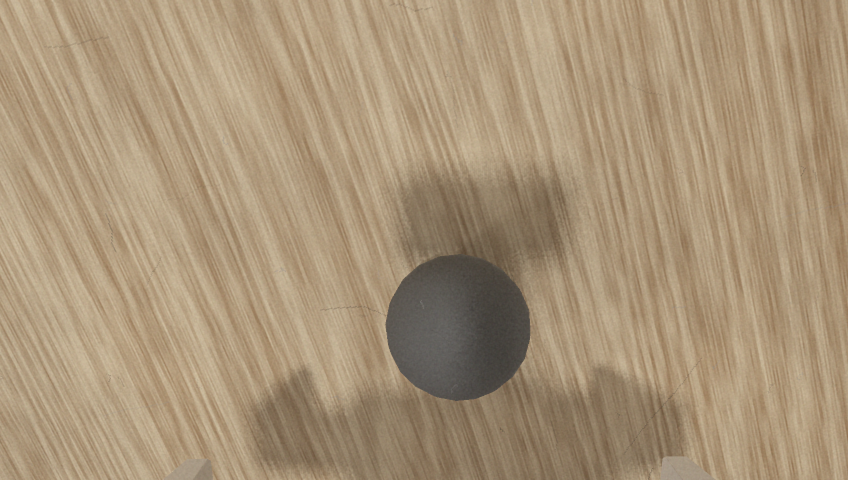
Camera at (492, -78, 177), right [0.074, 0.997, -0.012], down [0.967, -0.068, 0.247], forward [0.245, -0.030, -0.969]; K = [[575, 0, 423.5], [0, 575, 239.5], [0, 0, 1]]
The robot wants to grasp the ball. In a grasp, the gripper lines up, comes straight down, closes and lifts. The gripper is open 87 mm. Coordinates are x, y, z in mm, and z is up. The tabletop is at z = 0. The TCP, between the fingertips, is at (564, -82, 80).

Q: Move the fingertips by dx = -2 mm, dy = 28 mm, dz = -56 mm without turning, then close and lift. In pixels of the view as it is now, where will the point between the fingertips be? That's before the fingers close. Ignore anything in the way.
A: (529, 338)

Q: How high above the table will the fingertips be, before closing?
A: 23 mm

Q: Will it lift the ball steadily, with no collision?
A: Yes.

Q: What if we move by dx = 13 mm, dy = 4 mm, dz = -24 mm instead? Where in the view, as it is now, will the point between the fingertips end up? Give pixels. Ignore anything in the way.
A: (452, 455)

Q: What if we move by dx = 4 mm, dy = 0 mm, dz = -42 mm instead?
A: (435, 385)

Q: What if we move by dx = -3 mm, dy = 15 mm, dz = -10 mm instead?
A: (503, 427)

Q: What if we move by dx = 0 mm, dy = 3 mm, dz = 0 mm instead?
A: (451, 474)
